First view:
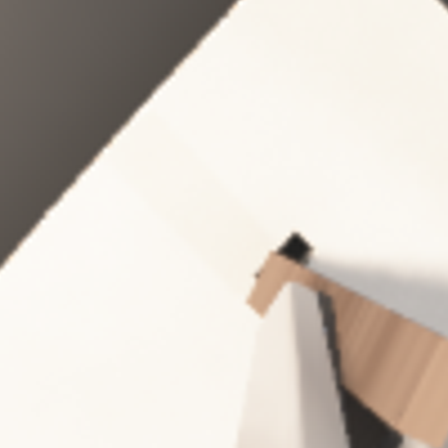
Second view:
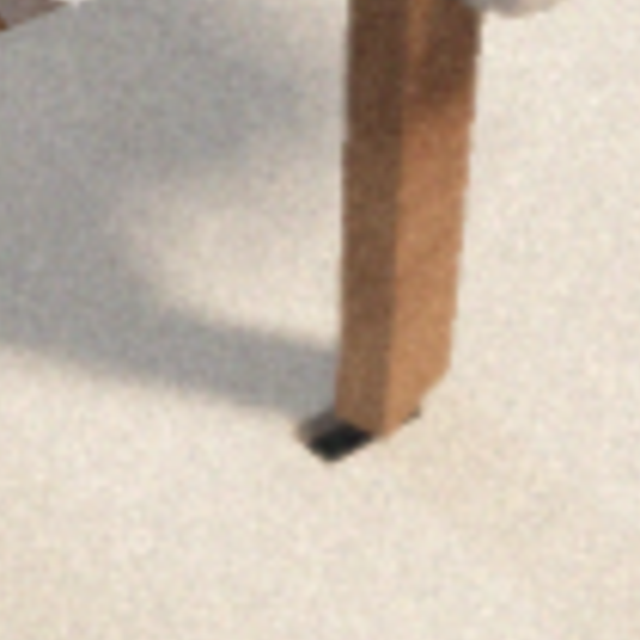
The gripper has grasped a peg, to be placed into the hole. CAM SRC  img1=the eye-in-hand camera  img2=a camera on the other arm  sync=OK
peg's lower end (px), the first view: (270, 283)
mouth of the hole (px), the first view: (286, 263)
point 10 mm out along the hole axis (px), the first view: (300, 277)
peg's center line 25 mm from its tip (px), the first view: (307, 306)
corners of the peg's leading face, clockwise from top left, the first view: (270, 250), (297, 262), (271, 316), (244, 303)
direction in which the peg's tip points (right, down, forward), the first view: [-0.20, -0.15, 0.97]
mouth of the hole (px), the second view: (355, 420)
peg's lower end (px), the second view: (393, 390)
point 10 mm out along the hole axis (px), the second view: (360, 323)
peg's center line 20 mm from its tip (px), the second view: (405, 206)
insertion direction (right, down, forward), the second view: [-0.03, 0.67, 0.74]
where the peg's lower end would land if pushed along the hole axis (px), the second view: (393, 398)
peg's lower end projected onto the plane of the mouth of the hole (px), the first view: (269, 282)
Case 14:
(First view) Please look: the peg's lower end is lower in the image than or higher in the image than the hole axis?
lower
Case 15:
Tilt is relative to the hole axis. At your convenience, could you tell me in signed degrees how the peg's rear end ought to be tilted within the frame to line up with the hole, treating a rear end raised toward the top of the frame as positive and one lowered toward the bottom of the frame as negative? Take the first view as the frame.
-6.8°
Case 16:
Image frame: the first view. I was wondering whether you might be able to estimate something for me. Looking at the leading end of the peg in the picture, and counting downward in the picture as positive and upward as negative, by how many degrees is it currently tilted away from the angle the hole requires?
+6.8°
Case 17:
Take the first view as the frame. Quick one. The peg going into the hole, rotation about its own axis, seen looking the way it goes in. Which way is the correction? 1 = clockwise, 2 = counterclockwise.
1
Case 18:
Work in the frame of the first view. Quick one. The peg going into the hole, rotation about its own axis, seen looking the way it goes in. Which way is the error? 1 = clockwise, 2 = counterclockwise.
2
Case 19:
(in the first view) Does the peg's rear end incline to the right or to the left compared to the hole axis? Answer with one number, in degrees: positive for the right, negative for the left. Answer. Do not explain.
0.0
